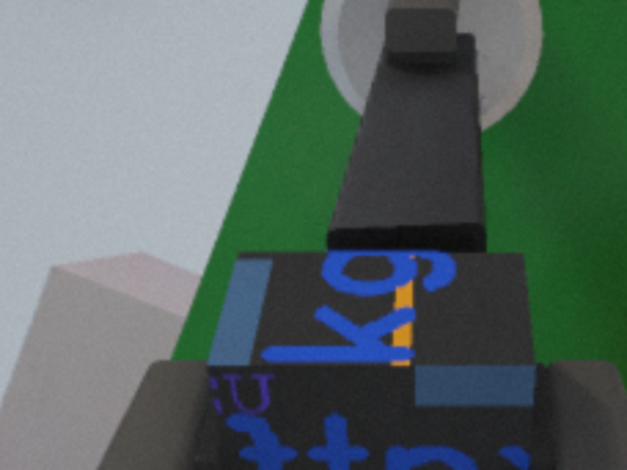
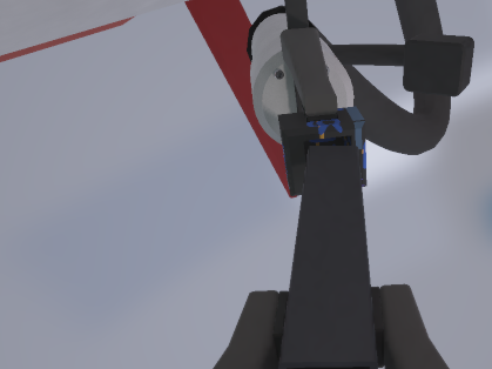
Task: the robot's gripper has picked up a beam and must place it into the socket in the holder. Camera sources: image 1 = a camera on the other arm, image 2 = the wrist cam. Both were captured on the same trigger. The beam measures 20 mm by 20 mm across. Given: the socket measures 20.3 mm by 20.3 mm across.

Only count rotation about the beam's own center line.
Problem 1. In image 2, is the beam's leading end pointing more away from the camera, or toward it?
Away
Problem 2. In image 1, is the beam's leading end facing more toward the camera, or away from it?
Toward
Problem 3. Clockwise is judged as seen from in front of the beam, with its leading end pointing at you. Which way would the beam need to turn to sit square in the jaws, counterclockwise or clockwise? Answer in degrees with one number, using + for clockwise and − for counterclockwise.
3.1
